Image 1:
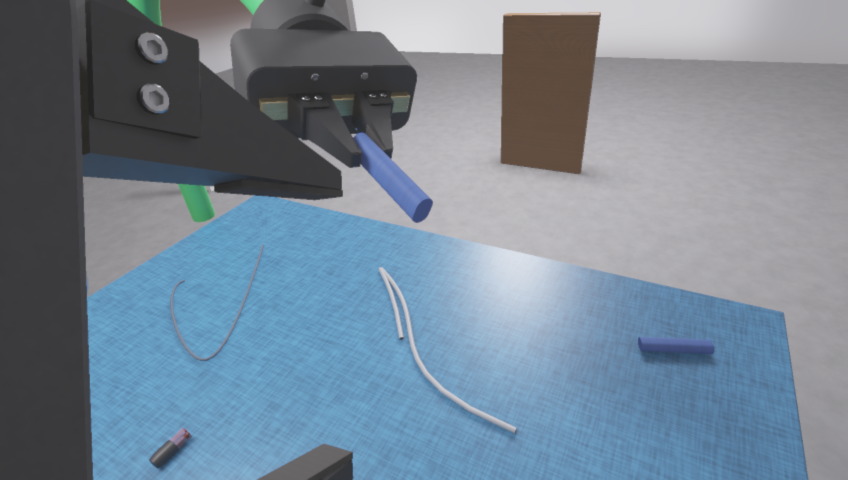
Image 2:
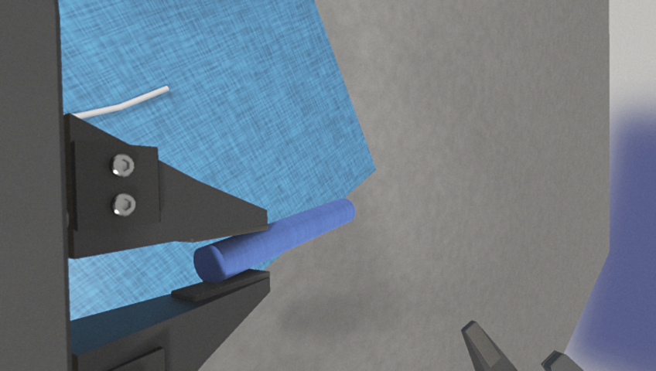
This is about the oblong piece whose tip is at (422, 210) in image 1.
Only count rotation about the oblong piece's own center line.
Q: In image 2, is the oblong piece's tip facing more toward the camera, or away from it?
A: Away

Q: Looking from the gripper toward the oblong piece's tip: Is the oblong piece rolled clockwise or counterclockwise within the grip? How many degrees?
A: Counterclockwise, 13°
